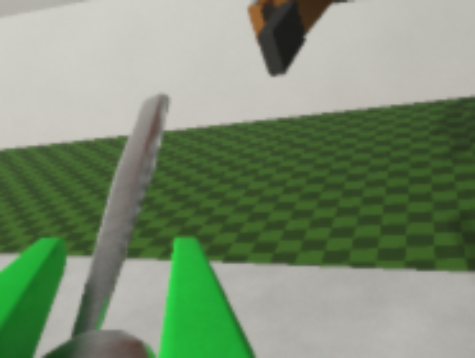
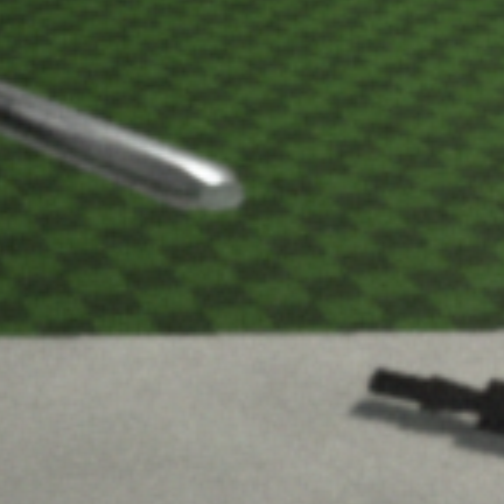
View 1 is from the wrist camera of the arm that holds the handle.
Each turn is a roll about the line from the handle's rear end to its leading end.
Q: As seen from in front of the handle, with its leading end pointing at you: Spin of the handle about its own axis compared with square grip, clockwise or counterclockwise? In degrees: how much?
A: 23° clockwise

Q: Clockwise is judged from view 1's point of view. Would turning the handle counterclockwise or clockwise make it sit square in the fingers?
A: clockwise

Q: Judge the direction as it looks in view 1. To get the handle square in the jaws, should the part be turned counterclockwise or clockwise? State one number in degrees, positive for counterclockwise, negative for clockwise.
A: -23
